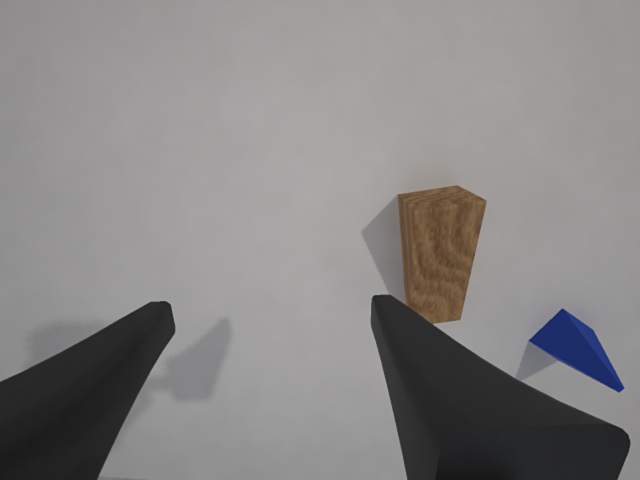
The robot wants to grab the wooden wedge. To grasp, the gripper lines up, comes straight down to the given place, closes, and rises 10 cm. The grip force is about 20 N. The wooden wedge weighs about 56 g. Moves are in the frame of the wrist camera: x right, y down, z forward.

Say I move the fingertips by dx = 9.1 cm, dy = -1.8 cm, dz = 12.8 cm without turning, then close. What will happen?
It's held firmly, and lifts cleanly.

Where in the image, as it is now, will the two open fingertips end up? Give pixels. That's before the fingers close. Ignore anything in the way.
(384, 248) and (475, 246)

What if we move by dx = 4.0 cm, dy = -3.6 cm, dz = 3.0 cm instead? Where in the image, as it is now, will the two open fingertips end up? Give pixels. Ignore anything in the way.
(302, 211) and (457, 207)

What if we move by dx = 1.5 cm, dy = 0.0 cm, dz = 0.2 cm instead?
(222, 315) and (416, 309)
